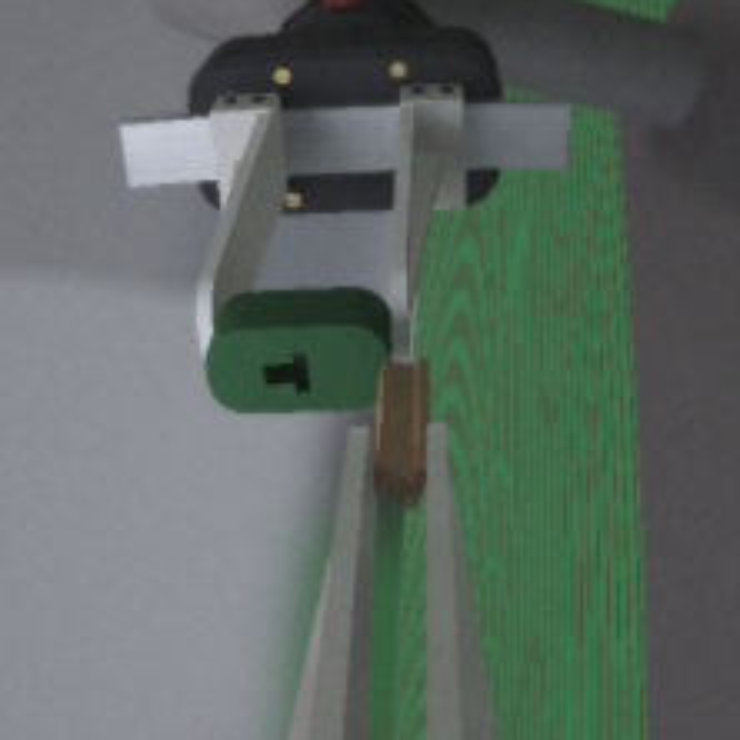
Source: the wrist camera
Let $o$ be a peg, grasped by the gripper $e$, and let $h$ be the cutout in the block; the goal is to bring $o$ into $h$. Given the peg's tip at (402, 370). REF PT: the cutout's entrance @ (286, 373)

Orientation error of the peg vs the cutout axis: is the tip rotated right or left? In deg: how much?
0 degrees
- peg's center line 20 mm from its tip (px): (400, 428)
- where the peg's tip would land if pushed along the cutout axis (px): (402, 363)
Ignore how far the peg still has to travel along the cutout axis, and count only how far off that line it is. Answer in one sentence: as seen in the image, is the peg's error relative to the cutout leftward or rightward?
Its error is rightward.
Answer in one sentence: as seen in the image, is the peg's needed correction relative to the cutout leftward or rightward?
Its needed correction is leftward.
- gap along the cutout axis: 2.5 mm
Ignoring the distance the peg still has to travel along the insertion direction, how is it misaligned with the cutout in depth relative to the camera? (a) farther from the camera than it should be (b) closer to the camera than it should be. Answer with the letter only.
b
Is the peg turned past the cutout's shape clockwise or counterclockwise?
clockwise
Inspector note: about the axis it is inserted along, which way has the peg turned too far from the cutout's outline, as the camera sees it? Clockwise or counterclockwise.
clockwise
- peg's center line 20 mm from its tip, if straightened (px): (400, 430)
